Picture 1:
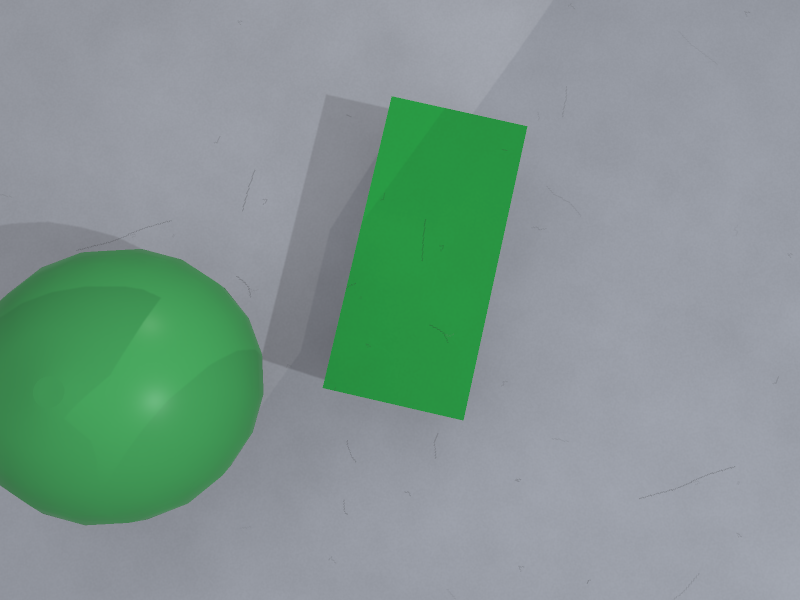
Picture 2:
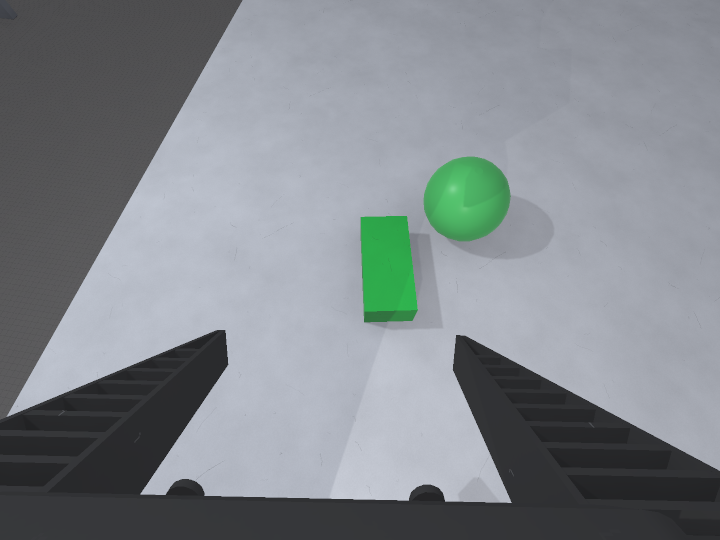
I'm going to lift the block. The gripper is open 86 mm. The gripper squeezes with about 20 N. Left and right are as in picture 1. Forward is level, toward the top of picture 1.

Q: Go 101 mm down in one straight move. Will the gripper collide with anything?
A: No
